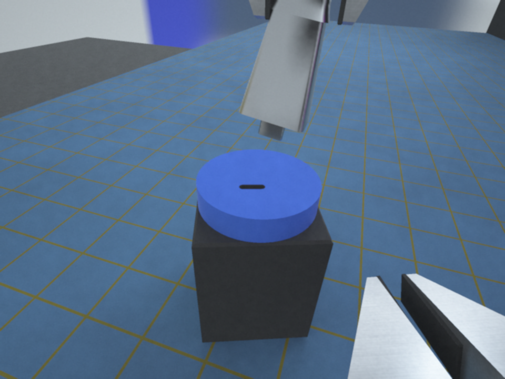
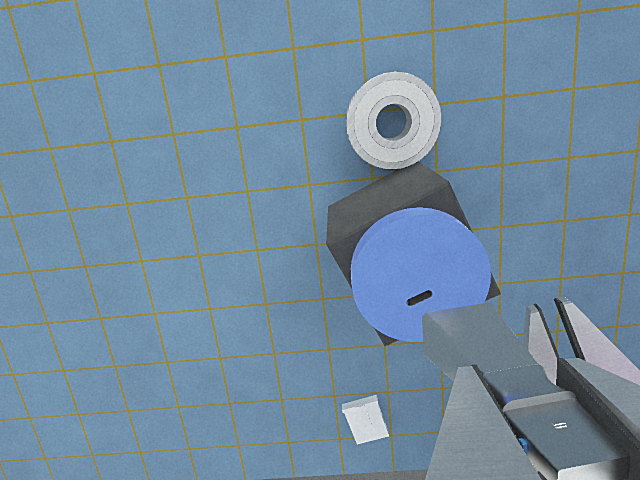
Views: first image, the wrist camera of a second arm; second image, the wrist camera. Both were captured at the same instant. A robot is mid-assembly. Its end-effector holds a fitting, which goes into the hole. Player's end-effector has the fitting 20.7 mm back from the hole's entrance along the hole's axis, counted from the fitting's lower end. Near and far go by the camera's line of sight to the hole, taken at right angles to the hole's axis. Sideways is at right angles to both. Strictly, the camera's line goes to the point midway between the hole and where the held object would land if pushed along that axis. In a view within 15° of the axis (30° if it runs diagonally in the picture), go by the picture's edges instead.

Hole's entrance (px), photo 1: [252, 186]
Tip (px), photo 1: [269, 136]
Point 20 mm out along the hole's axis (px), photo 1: [254, 138]
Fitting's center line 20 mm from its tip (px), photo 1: [284, 77]
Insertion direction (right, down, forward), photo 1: [-0.04, 0.82, 0.58]
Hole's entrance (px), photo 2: [419, 298]
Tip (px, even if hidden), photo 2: [447, 319]
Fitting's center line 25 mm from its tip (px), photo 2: [486, 361]
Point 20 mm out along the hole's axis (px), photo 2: [431, 325]
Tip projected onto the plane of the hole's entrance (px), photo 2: [432, 291]
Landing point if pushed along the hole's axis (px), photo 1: [265, 186]
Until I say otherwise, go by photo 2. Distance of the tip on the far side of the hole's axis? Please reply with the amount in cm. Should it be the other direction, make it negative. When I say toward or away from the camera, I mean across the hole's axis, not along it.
0.0
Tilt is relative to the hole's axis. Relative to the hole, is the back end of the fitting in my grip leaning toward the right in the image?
Yes
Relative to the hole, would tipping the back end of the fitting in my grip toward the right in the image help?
No
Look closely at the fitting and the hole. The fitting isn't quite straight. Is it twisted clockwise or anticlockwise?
clockwise
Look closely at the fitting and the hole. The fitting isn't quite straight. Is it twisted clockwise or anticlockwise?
clockwise
